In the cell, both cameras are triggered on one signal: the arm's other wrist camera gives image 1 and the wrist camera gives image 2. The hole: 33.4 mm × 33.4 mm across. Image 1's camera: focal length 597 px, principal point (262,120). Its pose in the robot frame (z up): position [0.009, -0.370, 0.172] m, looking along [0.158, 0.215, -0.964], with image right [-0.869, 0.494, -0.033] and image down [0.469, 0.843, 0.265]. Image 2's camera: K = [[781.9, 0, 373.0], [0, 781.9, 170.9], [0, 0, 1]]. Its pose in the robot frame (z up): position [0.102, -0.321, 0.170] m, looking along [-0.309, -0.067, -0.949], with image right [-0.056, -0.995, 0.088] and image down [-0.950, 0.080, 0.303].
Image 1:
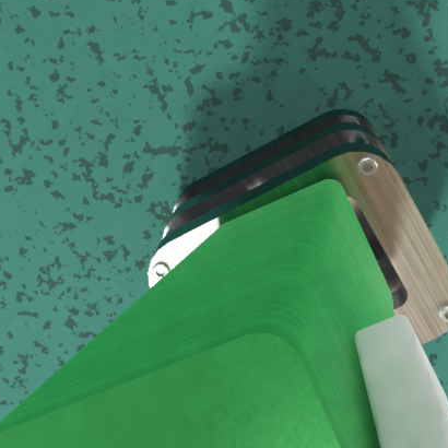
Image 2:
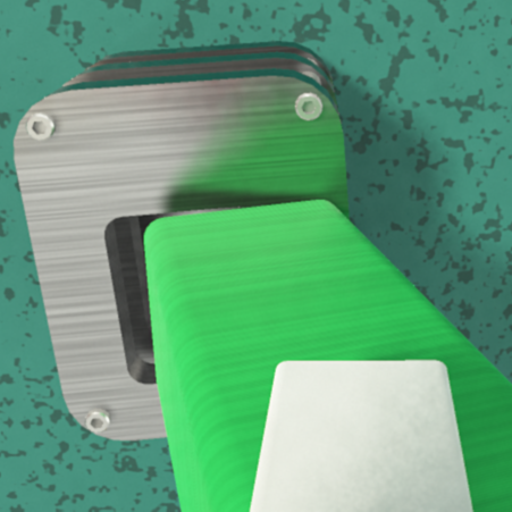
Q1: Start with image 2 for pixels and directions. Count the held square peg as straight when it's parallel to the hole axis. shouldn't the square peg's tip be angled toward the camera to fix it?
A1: yes
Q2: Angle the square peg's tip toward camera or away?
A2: toward
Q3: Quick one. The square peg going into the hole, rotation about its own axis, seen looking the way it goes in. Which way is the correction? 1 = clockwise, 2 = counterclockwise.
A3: 2
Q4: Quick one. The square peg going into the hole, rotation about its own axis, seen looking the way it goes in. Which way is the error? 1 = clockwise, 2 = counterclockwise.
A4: 1
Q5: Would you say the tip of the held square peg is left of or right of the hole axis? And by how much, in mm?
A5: 7 mm right
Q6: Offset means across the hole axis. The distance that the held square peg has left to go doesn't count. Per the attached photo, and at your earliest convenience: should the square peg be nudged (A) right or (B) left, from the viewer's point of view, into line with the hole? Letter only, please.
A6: B
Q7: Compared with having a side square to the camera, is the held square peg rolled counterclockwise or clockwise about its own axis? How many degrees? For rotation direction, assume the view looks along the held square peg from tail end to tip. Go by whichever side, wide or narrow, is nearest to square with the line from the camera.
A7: 21° clockwise
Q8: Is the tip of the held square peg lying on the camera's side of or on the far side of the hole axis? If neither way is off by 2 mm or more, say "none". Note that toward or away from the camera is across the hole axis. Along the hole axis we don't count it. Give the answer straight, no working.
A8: camera's side
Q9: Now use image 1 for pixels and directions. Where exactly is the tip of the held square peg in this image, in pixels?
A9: (302,265)
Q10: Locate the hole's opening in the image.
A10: (321,276)
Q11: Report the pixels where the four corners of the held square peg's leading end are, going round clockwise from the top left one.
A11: (211,228), (337,174), (397,305), (268,354)
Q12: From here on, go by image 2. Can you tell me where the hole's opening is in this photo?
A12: (210,296)
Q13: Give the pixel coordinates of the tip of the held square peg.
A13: (248,298)
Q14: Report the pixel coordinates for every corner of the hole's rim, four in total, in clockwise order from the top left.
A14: (100,218), (295,202), (310,368), (130,386)
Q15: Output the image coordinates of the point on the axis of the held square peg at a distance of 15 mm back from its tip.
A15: (267,337)
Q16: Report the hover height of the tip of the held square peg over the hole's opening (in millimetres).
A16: 5
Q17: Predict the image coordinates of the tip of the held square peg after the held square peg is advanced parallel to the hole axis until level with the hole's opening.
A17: (250,285)
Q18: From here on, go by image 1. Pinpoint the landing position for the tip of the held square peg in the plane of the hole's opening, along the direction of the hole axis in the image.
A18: (301,256)
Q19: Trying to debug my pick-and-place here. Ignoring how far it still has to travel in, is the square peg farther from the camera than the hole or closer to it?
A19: Closer
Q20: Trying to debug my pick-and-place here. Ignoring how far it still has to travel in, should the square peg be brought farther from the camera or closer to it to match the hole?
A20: Farther
